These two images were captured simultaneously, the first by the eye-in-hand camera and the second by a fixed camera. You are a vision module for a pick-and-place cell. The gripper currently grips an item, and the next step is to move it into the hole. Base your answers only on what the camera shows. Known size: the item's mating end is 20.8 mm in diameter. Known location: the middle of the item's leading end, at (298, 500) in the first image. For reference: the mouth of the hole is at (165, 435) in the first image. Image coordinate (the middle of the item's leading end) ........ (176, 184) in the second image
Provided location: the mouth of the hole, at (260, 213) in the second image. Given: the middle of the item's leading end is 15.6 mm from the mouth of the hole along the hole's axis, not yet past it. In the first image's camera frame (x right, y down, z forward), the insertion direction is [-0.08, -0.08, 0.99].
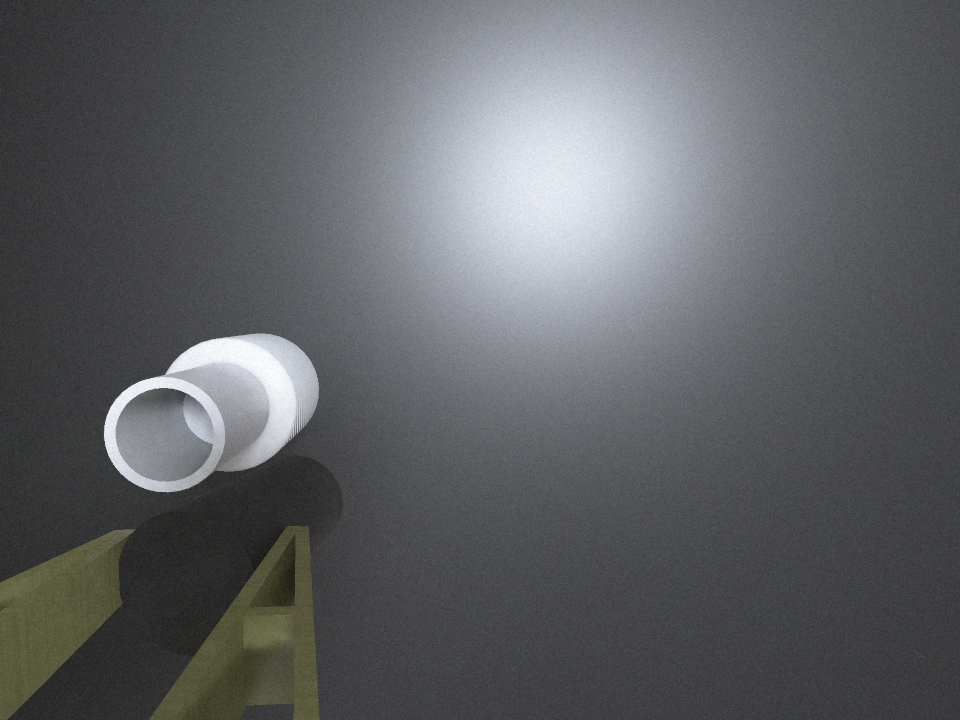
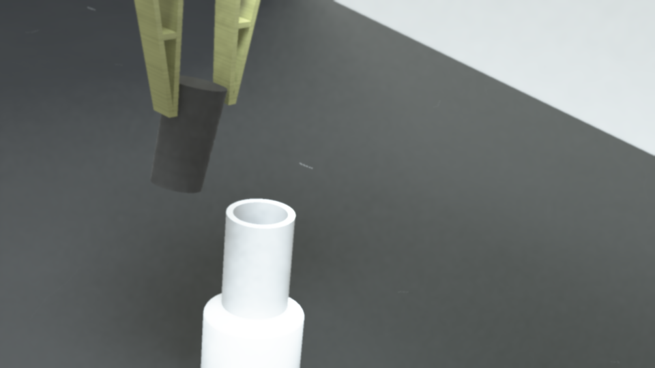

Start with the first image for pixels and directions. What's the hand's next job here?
Tilt the item's tail end 13° right, pivoting on its tip. Shift the item 32.7 mm left and 11.3 mm toward the top of the picture. Then slide it straight in.

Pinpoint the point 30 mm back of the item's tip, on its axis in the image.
(218, 560)

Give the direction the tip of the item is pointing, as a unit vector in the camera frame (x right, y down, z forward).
[0.14, -0.09, 0.99]

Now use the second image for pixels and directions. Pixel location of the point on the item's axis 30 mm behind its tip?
(192, 106)

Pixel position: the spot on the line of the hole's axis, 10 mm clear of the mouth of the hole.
(262, 189)

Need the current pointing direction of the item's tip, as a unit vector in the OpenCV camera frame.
[-0.23, 0.95, 0.22]

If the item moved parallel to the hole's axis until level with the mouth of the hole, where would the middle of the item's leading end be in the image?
(174, 222)

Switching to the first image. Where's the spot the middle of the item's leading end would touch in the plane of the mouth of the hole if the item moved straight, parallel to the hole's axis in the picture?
(312, 480)
